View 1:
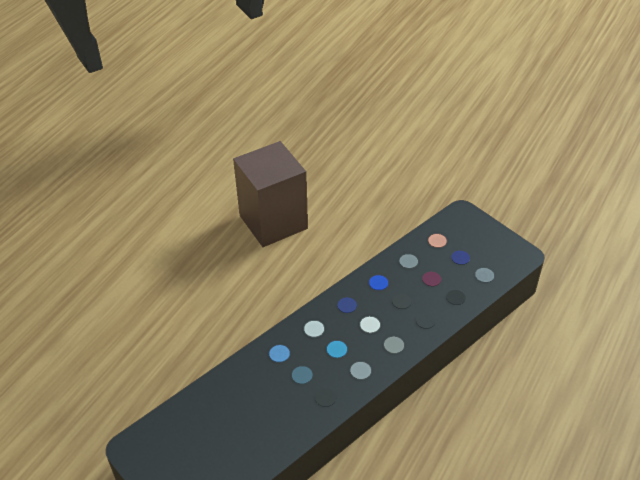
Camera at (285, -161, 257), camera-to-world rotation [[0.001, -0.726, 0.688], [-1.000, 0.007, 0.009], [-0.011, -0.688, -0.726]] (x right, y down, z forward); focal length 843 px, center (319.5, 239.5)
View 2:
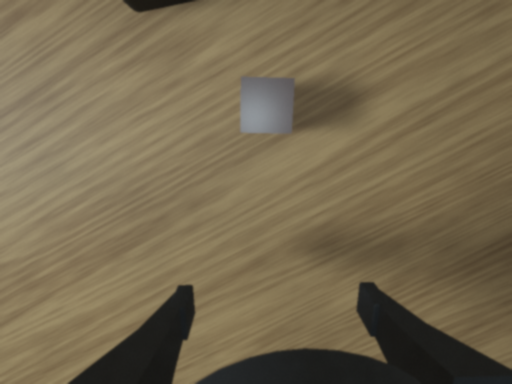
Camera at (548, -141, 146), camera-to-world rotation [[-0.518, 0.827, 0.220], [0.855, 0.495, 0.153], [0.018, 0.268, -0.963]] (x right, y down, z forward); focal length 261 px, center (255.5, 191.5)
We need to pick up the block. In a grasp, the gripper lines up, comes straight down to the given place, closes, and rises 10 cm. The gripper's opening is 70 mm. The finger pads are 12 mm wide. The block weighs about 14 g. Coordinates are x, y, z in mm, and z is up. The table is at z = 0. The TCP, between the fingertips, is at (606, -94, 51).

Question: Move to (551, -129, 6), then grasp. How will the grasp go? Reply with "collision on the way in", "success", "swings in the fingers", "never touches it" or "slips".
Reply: success

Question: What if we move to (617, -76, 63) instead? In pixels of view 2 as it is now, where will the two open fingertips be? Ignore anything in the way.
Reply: (214, 358) and (387, 354)

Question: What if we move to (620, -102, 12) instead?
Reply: (184, 267) and (305, 266)

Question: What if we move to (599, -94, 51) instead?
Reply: (201, 288) and (366, 285)

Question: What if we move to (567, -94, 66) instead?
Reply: (237, 246) and (443, 243)
